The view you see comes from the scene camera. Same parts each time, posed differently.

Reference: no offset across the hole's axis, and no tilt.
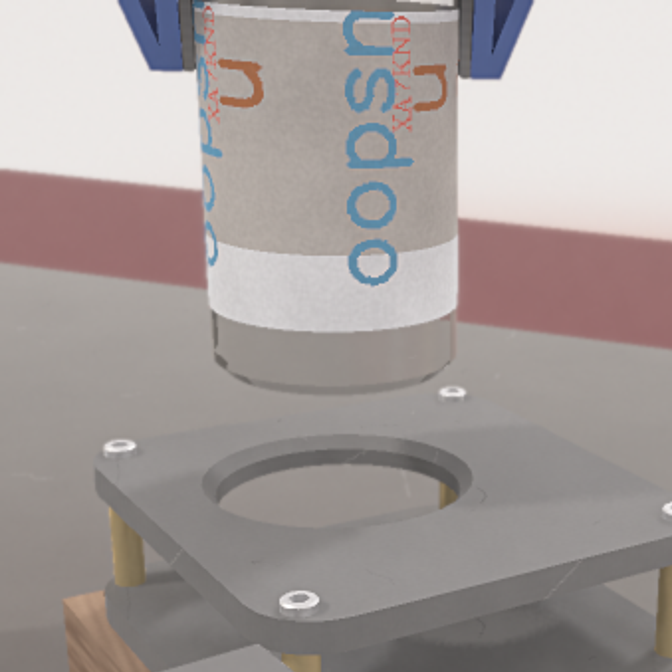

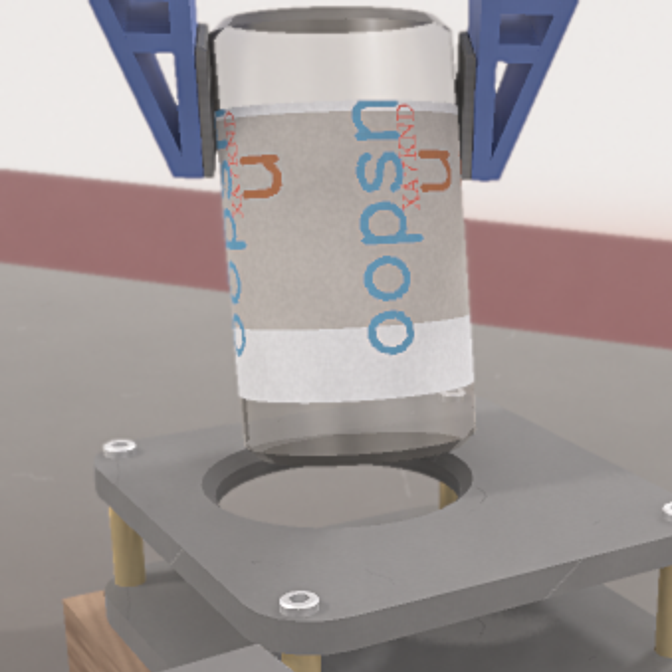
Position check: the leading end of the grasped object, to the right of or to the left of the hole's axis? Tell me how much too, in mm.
3.8 mm right
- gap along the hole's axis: 3.3 mm

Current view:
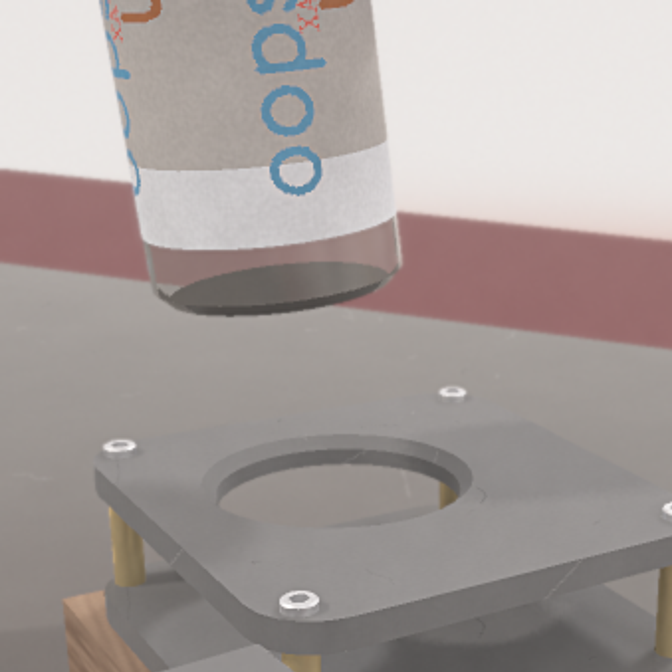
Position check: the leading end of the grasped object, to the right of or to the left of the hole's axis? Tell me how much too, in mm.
8.0 mm left
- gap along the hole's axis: 31.0 mm

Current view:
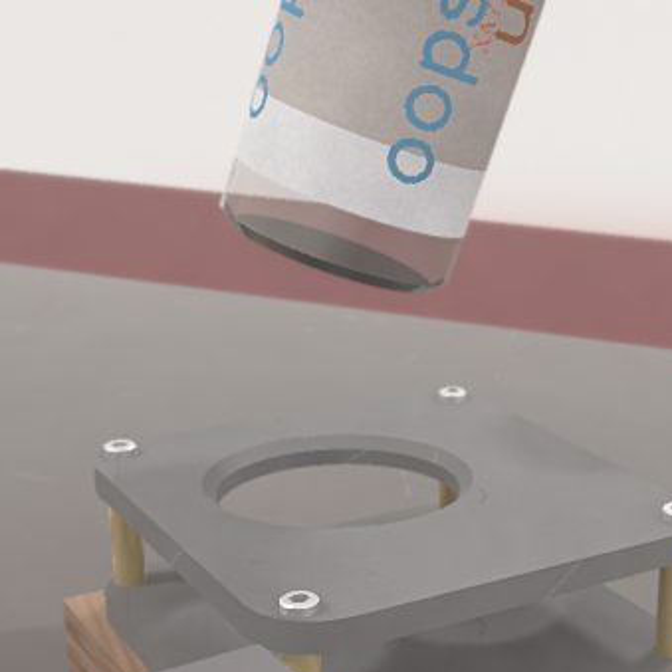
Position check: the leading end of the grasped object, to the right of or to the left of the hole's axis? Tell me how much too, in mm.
0.2 mm left
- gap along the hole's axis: 34.1 mm

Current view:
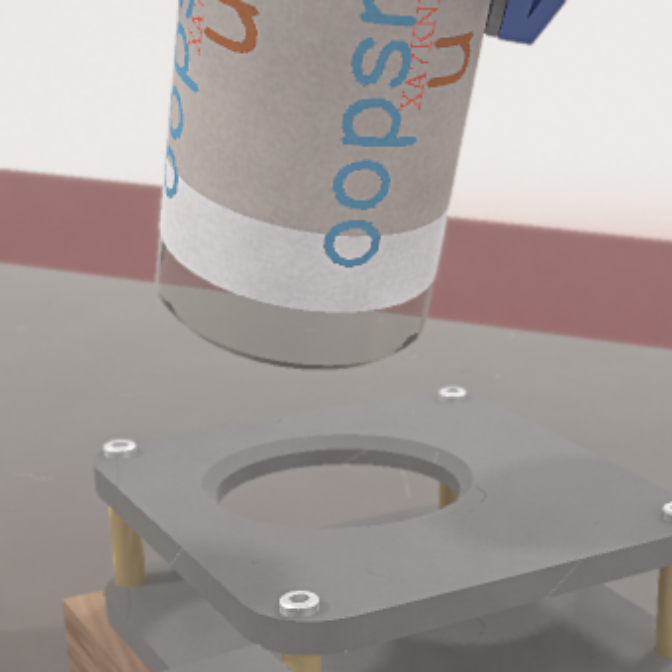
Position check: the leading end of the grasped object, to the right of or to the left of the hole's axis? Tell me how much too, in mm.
6.1 mm left
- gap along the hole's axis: 32.5 mm

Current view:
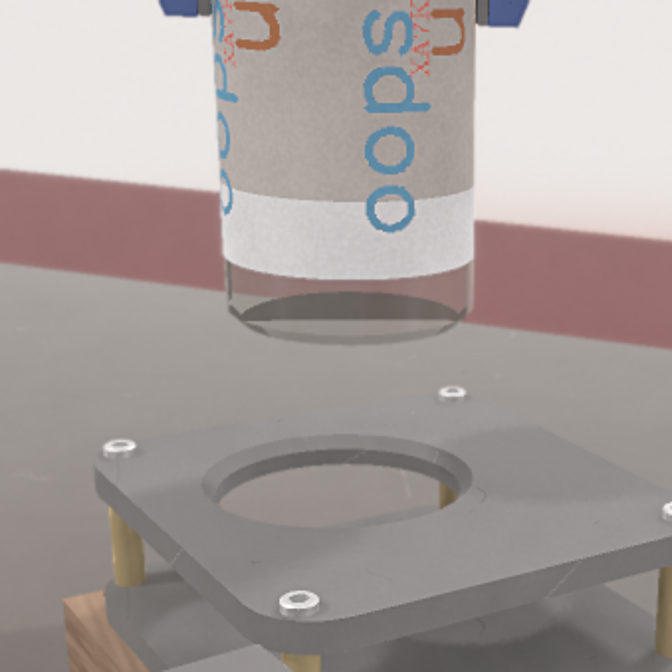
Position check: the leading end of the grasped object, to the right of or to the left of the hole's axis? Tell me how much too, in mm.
2.5 mm right
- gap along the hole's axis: 26.5 mm
